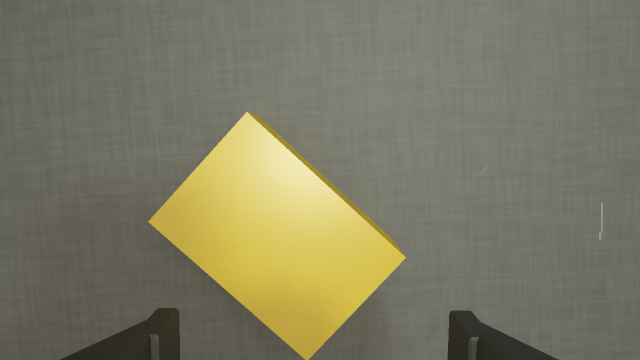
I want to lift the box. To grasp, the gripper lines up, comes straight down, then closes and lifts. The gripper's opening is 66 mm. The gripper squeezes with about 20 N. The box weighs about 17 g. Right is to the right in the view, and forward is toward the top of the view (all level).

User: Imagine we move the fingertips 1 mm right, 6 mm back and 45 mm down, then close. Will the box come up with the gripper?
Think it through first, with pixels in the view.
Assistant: Open fingertips: [222, 297] and [415, 299]
Their height above the table: 5 mm
Way in: clear.
The fingers overlap it by 19 mm from their tips.
They meet a corner or a slope.
That's too steep for friction to hold.
Answer: No.
